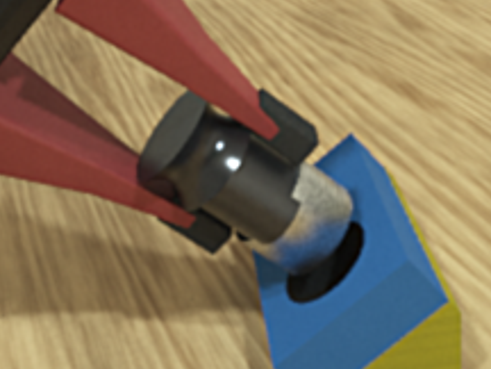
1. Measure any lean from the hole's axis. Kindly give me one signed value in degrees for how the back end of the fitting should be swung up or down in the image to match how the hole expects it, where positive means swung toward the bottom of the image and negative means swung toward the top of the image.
-9°
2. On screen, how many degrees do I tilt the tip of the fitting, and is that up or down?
9°, down
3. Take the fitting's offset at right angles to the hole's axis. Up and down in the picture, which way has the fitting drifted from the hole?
Up
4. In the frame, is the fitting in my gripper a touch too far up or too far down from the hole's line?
up
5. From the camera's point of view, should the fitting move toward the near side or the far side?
Toward the near side.
